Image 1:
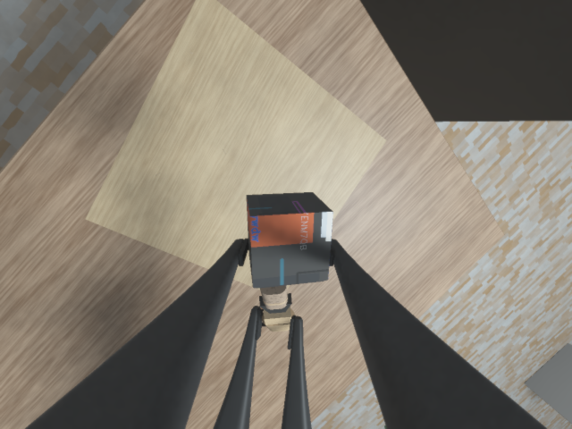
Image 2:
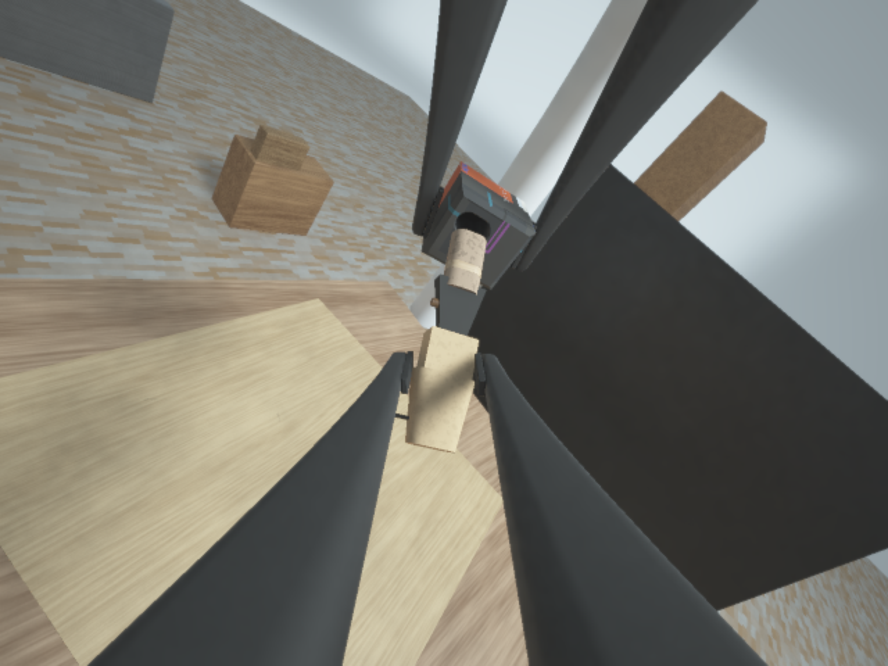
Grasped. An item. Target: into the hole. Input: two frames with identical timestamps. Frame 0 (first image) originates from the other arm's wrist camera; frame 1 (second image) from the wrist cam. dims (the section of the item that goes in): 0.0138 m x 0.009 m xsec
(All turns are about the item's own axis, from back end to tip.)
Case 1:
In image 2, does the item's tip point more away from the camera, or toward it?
Away

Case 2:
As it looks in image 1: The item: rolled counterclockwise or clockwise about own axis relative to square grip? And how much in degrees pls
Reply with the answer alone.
Counterclockwise, 21°

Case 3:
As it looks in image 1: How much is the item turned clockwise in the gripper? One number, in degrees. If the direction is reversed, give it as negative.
-21
